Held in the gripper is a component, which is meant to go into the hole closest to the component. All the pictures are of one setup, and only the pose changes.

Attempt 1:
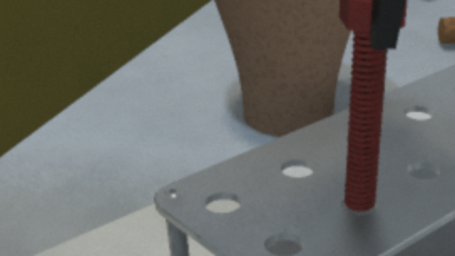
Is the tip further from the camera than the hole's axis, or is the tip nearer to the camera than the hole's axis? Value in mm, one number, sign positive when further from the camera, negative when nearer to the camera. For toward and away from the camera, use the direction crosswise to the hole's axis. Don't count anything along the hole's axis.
-0.5

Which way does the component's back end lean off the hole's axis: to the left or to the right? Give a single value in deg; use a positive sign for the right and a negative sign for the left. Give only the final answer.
0

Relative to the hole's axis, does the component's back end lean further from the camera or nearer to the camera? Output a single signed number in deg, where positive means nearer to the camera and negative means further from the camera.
0
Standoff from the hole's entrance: 0.7 mm

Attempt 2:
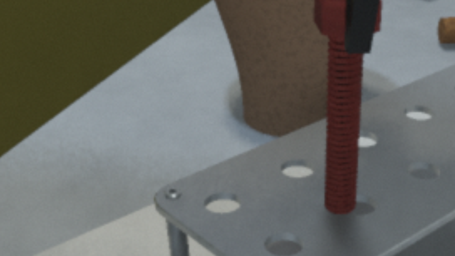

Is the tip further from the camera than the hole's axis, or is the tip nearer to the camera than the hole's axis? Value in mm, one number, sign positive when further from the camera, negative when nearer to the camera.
-1.5

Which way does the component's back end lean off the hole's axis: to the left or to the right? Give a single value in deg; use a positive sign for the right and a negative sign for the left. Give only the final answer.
0

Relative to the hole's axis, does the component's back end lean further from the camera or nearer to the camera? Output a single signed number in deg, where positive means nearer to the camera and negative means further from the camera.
+1
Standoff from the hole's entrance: 0.2 mm

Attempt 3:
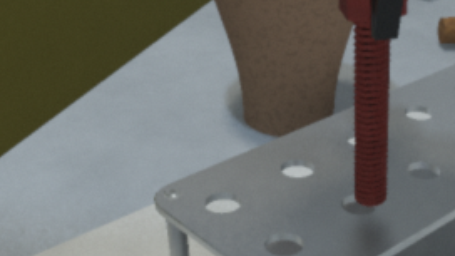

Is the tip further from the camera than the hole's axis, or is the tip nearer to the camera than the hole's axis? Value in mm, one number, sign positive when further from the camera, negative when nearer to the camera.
-3.5

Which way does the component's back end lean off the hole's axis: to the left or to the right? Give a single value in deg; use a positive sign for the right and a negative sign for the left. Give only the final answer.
-3

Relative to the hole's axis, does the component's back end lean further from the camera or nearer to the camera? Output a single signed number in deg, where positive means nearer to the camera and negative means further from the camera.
+1
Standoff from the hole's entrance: 4.5 mm

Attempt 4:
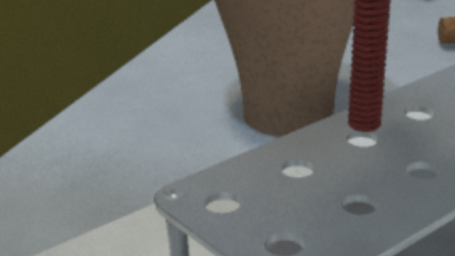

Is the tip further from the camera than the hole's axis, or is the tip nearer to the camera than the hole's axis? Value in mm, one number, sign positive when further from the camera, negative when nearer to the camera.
0.0

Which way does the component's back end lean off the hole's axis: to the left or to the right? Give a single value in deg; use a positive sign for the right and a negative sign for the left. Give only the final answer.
0

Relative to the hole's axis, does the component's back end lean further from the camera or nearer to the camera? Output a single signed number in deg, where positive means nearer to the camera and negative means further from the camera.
0
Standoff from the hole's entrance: 22.2 mm

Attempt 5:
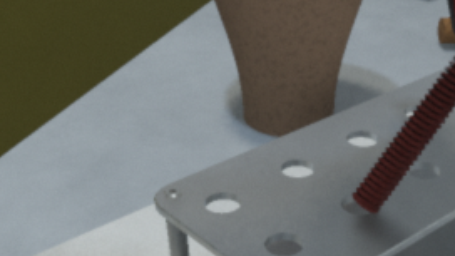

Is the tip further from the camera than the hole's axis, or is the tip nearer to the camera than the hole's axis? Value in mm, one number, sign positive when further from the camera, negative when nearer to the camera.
-2.9

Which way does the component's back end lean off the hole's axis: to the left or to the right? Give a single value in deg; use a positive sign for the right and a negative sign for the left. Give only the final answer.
+31

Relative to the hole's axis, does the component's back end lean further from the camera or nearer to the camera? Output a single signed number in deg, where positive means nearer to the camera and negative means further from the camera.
-15
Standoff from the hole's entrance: 2.2 mm

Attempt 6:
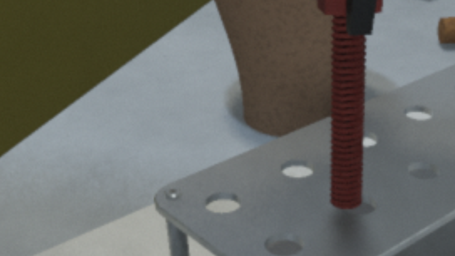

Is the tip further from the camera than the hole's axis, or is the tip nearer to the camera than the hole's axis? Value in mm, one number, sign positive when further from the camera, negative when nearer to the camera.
-2.9

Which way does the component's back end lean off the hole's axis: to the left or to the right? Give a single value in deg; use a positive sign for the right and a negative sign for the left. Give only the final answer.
-2

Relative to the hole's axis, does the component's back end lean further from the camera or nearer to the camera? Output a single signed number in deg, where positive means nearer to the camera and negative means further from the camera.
-7
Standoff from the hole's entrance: 2.3 mm

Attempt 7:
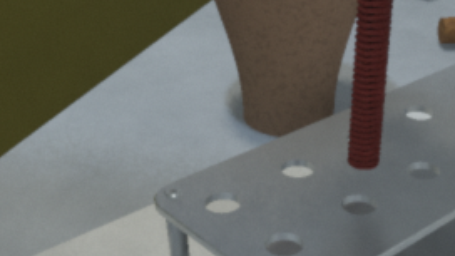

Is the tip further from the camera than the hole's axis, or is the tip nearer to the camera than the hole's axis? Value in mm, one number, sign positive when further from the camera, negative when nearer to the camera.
+2.4

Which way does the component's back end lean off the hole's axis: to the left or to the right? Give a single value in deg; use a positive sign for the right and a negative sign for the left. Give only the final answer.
0

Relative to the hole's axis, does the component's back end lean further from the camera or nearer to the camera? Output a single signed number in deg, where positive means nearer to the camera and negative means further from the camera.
-1
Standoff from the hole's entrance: 10.7 mm

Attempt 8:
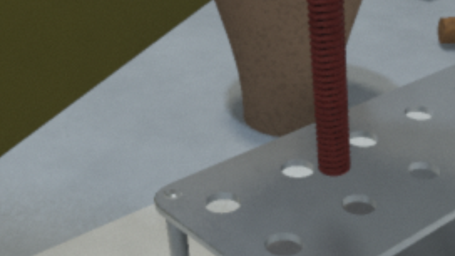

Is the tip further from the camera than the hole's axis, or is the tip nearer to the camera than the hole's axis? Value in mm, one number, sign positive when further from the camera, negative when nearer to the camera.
-1.4

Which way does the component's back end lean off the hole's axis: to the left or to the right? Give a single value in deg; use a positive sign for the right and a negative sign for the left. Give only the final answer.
-5

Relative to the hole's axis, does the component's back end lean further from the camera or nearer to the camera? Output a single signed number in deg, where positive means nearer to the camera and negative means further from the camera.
+1
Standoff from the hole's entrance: 10.9 mm
